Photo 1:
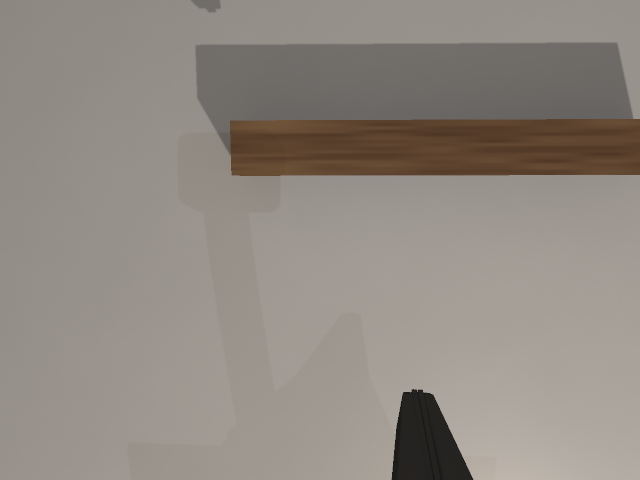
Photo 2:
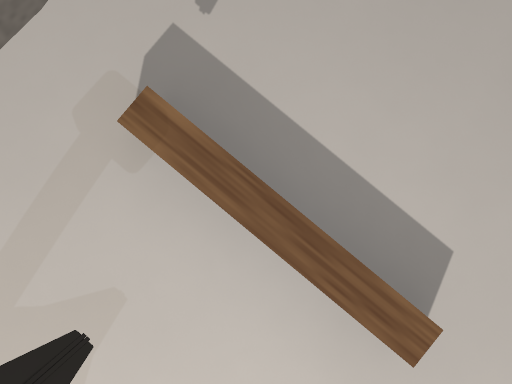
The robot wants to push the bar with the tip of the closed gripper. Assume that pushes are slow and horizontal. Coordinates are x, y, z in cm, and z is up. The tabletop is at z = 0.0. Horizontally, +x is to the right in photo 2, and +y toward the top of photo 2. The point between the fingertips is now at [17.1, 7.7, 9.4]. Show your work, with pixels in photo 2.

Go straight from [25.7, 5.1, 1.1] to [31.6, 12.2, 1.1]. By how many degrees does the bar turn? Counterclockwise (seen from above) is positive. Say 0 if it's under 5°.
Center of mass: [276, 224]
Path: [317, 364] to [439, 212]
Looking along the push, its line passes 5.7 cm right of the center of mass.
Pushing on the right turns it counterclockwise.
Answer: 38
